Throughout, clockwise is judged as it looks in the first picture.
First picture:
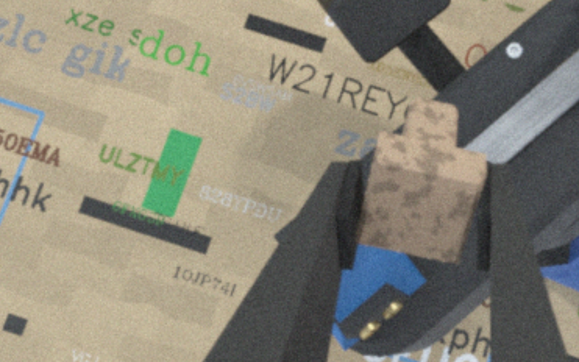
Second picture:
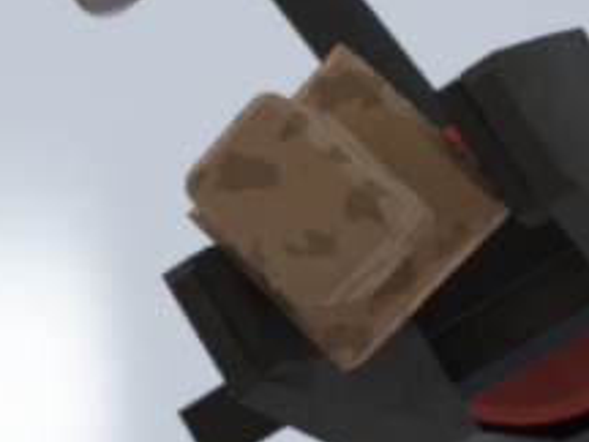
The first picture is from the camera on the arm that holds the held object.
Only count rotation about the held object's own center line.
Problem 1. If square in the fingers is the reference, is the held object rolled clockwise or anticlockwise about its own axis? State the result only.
clockwise

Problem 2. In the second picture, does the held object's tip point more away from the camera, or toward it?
toward
